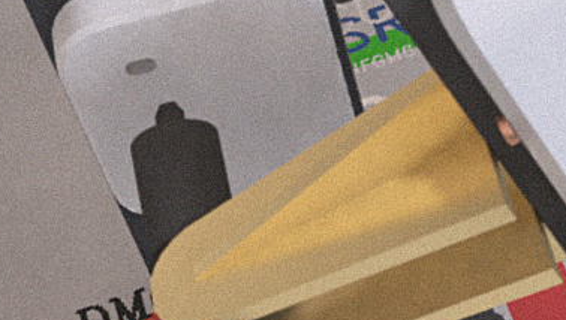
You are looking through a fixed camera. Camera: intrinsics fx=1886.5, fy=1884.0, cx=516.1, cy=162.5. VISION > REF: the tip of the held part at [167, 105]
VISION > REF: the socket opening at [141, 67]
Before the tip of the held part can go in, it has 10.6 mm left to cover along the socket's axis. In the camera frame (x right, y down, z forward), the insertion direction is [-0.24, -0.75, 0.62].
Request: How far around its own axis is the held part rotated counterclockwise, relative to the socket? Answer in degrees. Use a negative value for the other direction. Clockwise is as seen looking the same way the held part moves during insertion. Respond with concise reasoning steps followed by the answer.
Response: Across its tip, its midline runs from [158, 107] to [176, 102]
Matched to the socket, that would run from [158, 107] to [176, 103]
So it's rolled about 1° counterclockwise
Answer: 1
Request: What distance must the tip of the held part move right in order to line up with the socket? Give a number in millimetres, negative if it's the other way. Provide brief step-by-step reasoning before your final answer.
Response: Tip at [167, 105], socket at [141, 67]
Gap along the axis ≈ 10.6 mm
Pushed straight in, it lands at [159, 61]
Its miss has a component of 19.4 px right
Scale that way ≈ 5.75 px/mm
Offset = 19.4 / 5.75 = 3.4 mm
Answer: -3.4
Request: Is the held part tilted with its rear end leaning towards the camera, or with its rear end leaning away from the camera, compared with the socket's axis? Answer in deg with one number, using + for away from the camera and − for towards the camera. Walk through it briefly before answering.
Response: If it were straight, the held part would be seen about 48° from end-on
It's seen about 56° from end-on
Its rear end leans 56 - 48 = 8° away from the camera, so its tip points towards the camera
Answer: 8
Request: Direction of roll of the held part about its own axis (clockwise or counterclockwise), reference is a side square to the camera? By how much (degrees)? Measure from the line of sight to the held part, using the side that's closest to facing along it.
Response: 9 degrees counterclockwise
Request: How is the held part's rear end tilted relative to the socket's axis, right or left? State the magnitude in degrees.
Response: 1 degree right
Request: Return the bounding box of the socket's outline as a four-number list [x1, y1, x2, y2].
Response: [125, 58, 157, 75]
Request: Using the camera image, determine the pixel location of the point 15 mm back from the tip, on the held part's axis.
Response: [181, 177]
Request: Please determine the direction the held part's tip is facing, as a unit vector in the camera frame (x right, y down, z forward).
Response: [-0.25, -0.83, 0.50]
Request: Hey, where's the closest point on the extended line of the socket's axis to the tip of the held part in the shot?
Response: [148, 110]
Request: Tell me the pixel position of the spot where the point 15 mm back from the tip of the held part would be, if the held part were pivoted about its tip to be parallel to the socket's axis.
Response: [178, 170]
